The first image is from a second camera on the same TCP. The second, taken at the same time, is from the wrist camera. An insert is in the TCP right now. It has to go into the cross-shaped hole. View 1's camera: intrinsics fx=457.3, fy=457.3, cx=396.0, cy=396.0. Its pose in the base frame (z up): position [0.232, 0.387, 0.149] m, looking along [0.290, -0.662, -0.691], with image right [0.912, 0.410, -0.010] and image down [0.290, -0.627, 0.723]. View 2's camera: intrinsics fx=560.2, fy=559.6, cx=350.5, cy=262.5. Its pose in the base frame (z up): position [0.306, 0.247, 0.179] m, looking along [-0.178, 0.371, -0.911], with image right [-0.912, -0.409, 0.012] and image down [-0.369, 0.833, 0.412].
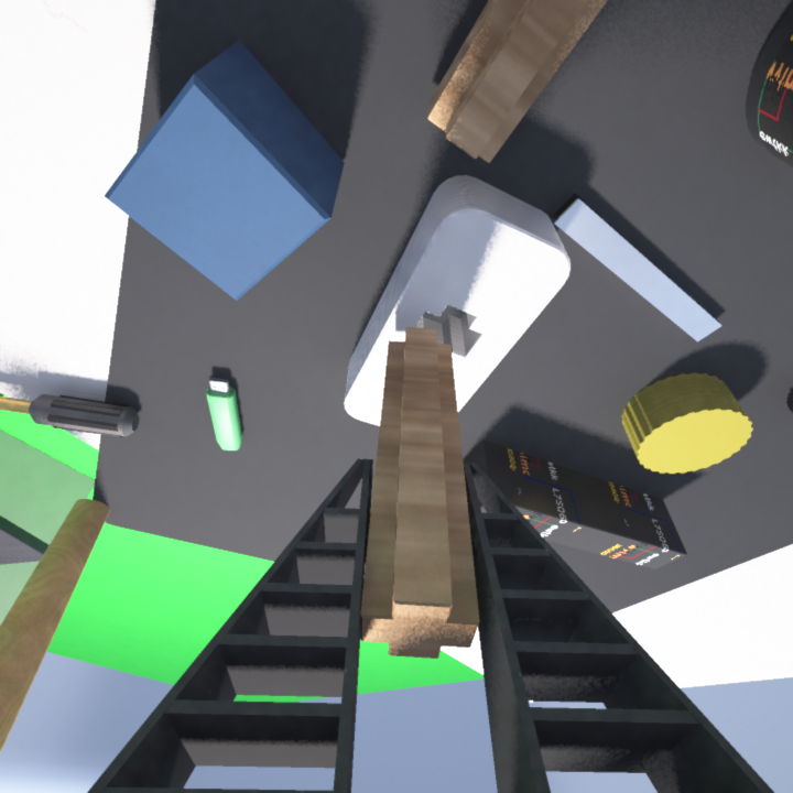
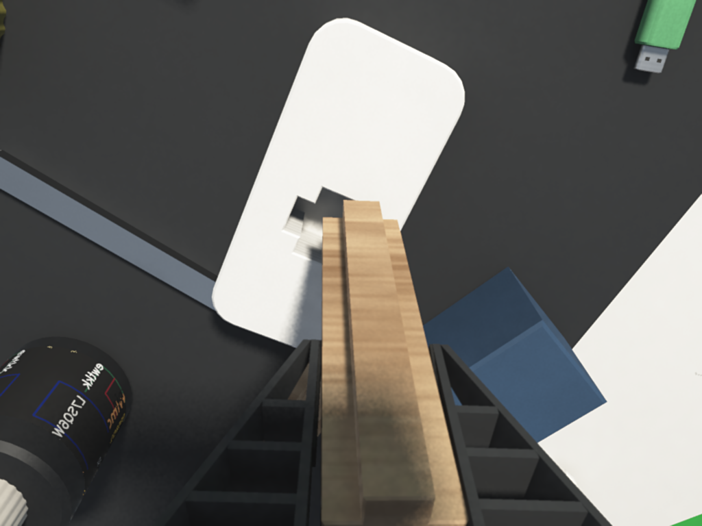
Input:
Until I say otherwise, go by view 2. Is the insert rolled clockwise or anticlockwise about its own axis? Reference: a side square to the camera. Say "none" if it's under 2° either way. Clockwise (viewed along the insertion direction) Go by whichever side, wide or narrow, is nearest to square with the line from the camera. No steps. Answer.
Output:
clockwise
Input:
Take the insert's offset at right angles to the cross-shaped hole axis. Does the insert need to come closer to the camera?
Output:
No.
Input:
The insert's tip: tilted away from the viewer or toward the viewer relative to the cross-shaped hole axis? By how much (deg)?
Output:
toward, 8°
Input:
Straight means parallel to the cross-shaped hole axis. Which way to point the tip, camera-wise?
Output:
Away from the camera.
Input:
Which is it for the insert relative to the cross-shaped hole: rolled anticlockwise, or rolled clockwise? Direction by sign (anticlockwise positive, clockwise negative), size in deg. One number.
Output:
+21
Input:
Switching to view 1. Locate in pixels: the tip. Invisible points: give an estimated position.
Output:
(418, 354)
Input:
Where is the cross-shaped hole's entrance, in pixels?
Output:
(446, 335)
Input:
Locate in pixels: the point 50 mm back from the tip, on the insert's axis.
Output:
(418, 464)
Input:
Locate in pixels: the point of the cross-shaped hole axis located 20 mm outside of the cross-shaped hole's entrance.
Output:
(450, 375)
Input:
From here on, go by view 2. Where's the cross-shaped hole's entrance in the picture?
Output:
(325, 228)
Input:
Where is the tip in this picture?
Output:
(359, 233)
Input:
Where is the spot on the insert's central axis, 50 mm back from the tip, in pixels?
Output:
(372, 352)
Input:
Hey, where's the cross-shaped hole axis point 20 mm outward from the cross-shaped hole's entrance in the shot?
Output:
(322, 255)
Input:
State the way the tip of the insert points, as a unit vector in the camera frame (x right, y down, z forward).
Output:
[-0.04, -0.53, 0.85]
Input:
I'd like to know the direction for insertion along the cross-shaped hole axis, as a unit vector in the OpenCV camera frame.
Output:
[-0.01, -0.41, 0.91]
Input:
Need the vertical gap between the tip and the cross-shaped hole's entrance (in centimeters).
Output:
0.8 cm
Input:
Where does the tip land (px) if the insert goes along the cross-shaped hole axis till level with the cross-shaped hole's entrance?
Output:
(358, 223)
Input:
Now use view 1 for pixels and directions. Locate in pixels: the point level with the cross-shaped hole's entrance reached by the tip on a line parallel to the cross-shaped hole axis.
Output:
(417, 339)
